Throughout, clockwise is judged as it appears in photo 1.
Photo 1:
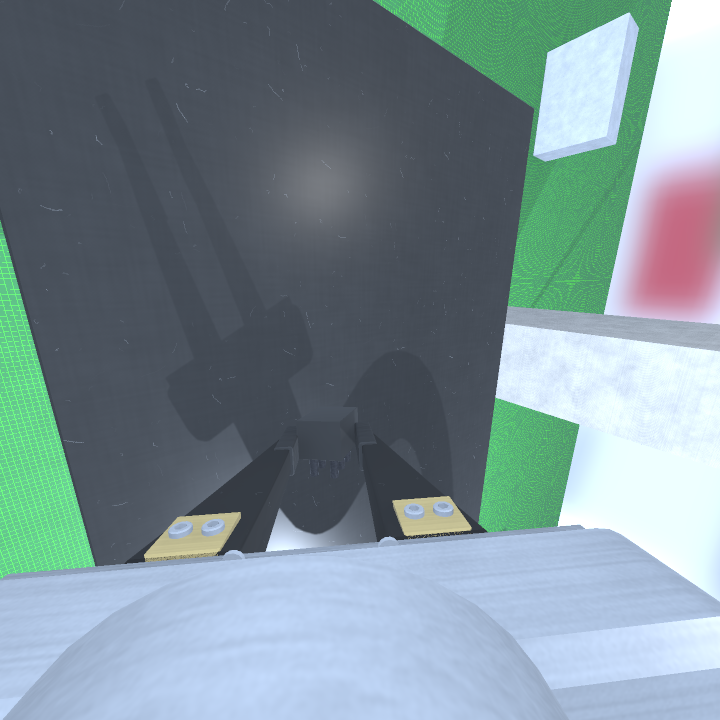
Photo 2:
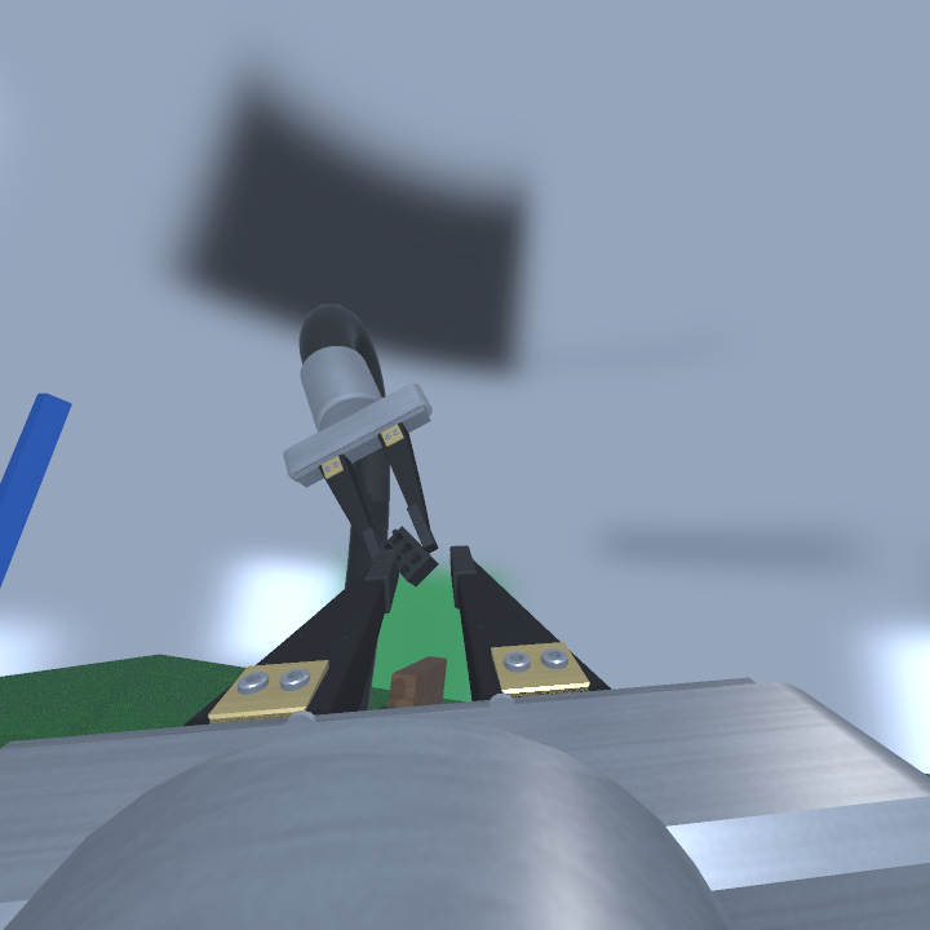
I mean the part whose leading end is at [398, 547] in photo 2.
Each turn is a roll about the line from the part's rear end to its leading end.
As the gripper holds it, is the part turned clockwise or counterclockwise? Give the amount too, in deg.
clockwise, 18.2°

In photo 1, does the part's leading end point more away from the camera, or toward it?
away

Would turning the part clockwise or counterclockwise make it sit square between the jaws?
counterclockwise
